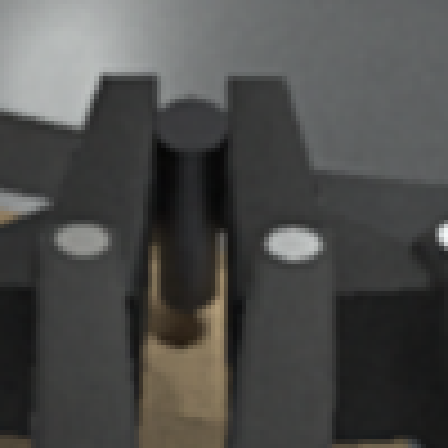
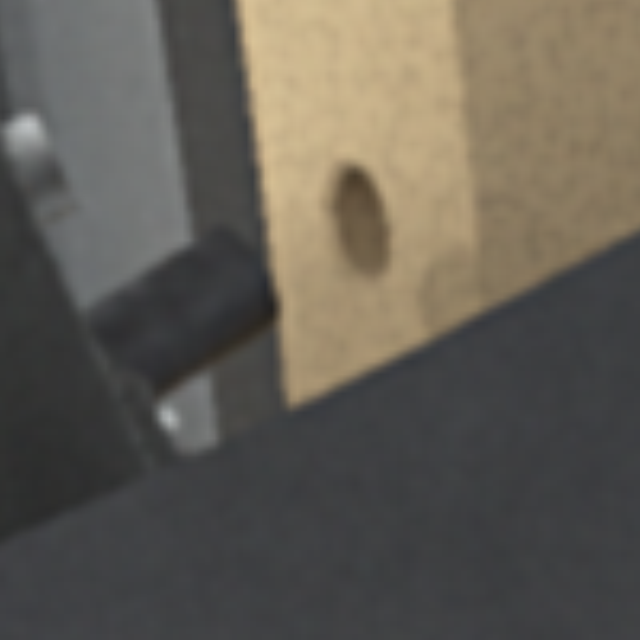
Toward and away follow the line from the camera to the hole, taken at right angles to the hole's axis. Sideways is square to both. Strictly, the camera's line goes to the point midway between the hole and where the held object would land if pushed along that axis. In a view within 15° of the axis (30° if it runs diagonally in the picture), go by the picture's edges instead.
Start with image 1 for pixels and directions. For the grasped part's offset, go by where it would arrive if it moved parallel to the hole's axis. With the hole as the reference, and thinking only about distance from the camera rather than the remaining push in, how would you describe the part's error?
Closer to the camera than the target
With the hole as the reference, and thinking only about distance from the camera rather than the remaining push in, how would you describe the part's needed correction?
Further from the camera
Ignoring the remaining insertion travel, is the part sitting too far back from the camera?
No.
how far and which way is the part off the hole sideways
1.2 mm left
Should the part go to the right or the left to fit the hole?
It should go to the right.
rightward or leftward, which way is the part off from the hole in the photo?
leftward
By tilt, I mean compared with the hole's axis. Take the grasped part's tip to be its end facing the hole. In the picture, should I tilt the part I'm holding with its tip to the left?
Yes
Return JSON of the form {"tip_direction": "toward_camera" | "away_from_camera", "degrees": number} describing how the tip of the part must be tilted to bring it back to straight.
{"tip_direction": "toward_camera", "degrees": 11}
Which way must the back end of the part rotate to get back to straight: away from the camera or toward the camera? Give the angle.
Away from the camera, 11°
